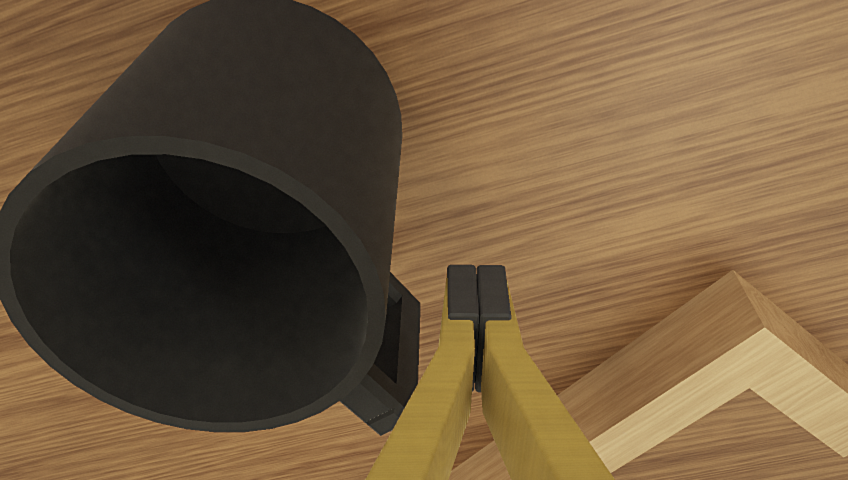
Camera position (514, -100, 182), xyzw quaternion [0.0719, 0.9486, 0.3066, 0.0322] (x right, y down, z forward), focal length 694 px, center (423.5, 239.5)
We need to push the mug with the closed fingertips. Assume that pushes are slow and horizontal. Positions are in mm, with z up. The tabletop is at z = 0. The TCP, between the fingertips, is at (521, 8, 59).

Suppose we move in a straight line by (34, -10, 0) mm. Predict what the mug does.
It slides along with almost no turn.
